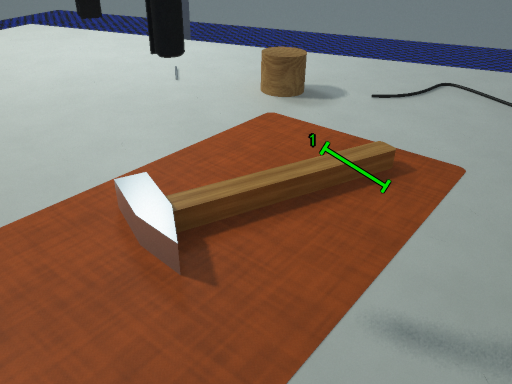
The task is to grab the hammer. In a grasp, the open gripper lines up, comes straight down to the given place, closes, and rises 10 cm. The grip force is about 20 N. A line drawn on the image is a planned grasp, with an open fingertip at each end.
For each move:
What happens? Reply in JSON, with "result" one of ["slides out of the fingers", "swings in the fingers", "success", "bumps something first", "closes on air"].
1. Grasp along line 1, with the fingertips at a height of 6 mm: {"result": "swings in the fingers"}
